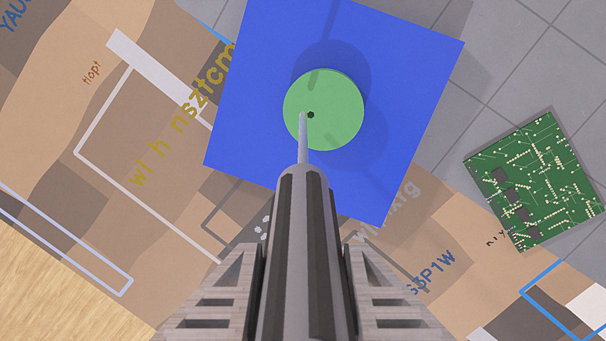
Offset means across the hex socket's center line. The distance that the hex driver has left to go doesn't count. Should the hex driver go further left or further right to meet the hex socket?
right

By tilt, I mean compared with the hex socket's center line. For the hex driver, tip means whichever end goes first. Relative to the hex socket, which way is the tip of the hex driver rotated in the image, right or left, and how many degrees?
Left, 5 degrees

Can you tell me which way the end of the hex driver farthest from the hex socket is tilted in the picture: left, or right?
Right

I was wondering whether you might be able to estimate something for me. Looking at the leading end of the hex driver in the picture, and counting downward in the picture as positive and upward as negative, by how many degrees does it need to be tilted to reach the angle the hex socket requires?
+4°

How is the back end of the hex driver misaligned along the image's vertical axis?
Tilted down

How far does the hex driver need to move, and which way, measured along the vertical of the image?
1.8 mm toward the bottom
